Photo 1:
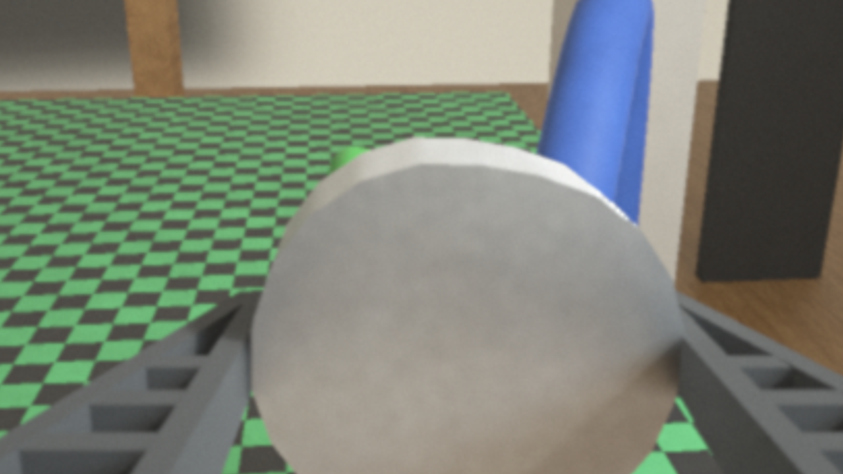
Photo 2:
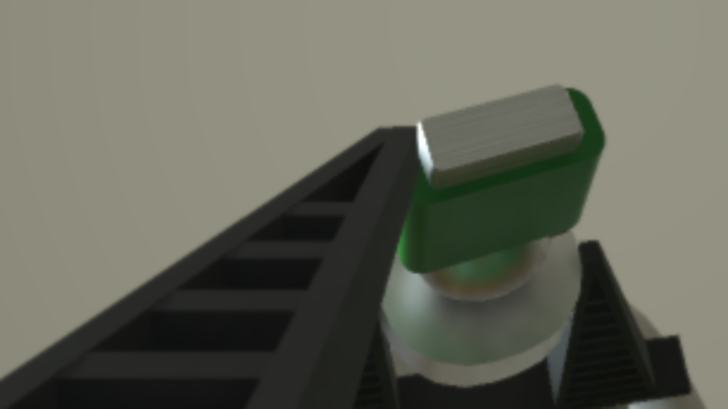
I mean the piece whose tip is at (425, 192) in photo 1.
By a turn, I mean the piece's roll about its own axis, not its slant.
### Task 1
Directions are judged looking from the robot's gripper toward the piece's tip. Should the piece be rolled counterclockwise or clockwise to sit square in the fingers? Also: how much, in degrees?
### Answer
Counterclockwise, 11°

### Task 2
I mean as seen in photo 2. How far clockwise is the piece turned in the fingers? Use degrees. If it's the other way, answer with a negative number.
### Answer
-11

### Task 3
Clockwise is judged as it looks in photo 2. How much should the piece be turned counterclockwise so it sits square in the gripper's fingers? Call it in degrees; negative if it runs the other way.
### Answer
-11
